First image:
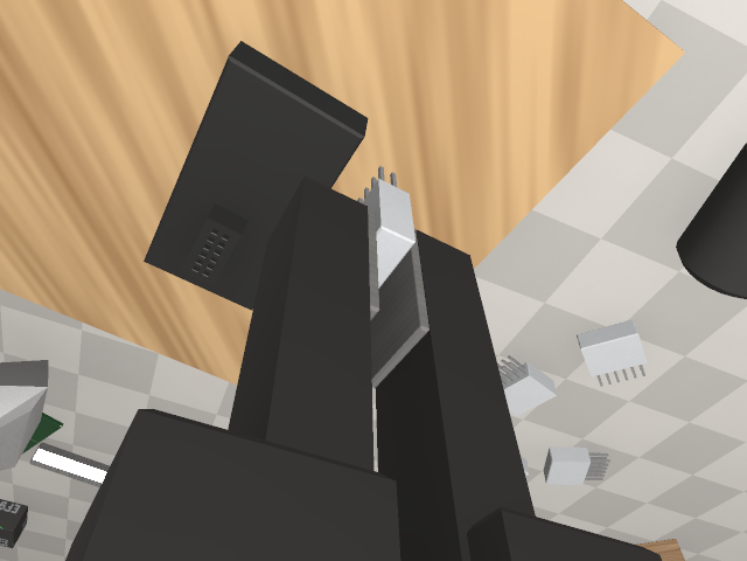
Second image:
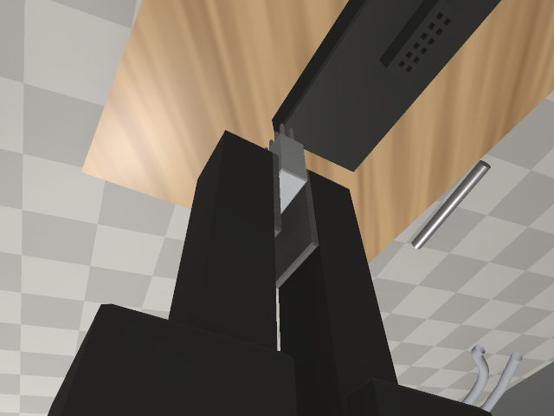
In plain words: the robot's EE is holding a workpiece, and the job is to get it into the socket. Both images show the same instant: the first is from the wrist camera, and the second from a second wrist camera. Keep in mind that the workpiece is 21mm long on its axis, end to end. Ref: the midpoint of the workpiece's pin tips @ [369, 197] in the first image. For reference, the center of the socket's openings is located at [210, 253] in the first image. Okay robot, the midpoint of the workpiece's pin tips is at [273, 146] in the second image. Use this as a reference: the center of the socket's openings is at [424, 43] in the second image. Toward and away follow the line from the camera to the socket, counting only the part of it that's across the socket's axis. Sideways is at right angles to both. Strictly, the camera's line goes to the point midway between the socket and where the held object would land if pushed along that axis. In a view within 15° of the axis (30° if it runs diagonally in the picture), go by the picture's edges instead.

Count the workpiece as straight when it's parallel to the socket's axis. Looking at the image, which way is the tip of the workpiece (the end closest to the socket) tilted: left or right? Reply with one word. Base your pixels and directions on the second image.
right

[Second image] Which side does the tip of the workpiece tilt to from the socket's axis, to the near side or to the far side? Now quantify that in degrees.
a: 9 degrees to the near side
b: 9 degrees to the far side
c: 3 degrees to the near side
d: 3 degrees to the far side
d

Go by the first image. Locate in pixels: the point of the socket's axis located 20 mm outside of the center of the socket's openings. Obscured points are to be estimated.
[180, 314]

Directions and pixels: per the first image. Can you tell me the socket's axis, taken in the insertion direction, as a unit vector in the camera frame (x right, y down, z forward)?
[0.07, -0.65, 0.76]

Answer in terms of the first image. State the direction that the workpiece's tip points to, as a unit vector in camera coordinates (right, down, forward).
[-0.02, -0.66, 0.75]

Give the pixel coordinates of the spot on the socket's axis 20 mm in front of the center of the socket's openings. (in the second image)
[462, 80]

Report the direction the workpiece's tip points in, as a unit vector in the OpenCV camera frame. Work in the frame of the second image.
[-0.02, -0.66, 0.75]

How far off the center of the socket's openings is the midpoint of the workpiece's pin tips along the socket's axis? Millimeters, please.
8 mm

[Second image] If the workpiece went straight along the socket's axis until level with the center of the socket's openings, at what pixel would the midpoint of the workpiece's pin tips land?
[270, 130]

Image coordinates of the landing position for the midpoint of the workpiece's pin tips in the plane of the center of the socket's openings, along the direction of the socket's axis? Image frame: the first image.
[372, 176]
